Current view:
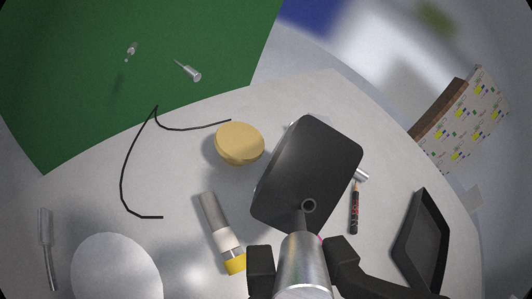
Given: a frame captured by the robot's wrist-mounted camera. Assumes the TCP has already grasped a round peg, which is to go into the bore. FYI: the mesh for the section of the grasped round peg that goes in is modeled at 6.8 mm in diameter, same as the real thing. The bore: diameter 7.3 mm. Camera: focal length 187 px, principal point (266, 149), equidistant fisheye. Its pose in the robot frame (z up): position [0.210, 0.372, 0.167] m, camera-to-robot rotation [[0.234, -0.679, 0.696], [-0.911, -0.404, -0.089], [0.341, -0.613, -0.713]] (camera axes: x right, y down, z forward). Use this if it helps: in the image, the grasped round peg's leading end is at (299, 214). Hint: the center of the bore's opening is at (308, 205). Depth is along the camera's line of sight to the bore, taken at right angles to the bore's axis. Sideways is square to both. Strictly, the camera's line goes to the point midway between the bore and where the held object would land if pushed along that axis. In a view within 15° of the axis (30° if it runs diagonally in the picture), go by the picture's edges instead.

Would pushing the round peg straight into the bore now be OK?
Not yet. Tilt the round peg's back end 6° right and 5° away from the camera, pivoting on its tip. Move the round peg 8 mm right and 1 mm toward the camera. Then guide it straight in.

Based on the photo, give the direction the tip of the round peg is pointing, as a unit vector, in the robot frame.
[0.73, -0.22, -0.65]

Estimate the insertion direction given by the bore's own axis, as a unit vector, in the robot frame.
[0.72, -0.08, -0.69]

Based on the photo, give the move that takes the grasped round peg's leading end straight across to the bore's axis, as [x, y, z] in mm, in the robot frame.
[4.3, -4.4, 5.1]

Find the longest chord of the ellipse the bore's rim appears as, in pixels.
12 px

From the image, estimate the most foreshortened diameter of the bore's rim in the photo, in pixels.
10 px

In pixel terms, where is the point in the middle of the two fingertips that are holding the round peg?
(296, 253)

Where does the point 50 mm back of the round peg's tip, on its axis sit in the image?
(301, 259)

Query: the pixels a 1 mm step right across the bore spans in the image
1.6

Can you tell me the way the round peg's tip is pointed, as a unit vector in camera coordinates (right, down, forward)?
[0.15, -0.01, 0.99]

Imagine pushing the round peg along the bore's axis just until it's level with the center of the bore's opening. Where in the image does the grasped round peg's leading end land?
(298, 212)

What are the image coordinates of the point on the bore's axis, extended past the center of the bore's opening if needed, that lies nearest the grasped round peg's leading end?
(310, 207)

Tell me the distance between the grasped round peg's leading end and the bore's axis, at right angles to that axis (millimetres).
8 mm
